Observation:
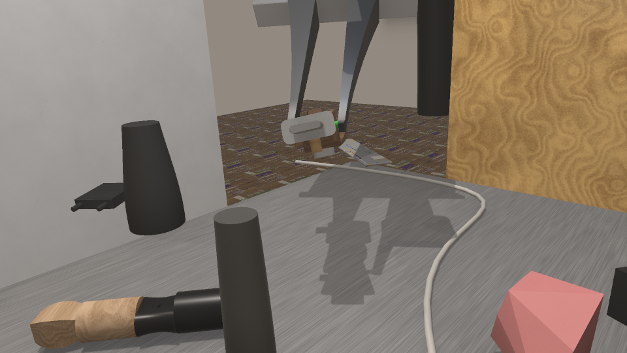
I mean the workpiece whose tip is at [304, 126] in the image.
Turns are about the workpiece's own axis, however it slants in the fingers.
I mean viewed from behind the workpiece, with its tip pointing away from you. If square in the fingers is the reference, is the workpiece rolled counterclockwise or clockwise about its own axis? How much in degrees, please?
11° clockwise

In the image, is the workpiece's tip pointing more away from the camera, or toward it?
Toward
